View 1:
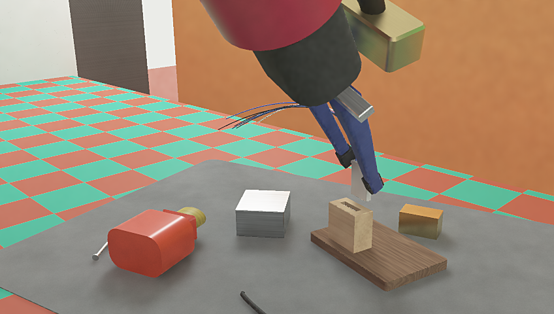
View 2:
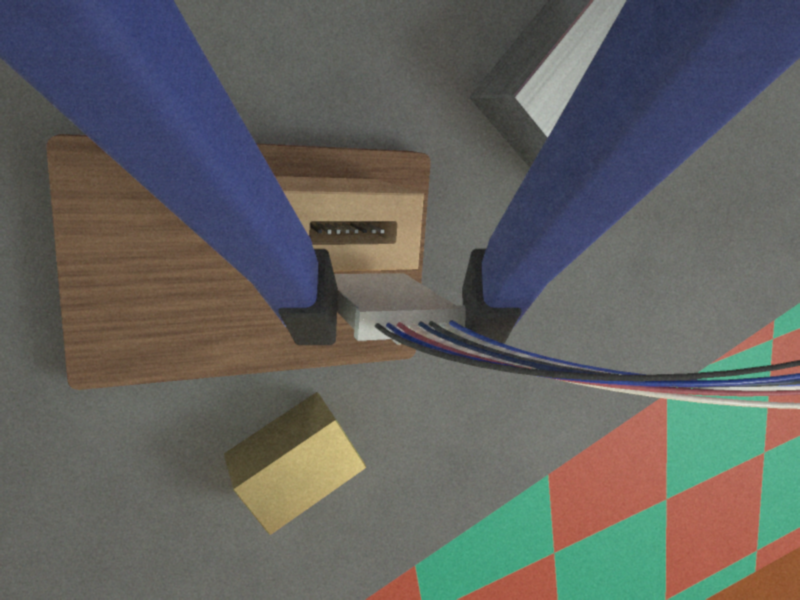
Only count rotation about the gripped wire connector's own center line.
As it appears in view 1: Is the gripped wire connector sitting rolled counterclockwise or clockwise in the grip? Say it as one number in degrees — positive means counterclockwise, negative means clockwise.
-6
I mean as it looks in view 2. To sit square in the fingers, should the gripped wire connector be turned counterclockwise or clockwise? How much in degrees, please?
Counterclockwise, 6 deg
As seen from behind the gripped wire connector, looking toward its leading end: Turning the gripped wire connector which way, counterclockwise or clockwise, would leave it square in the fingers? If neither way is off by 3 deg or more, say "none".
Counterclockwise
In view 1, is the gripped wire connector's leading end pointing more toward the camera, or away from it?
Away
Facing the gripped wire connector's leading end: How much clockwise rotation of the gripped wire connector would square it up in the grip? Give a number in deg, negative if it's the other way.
6
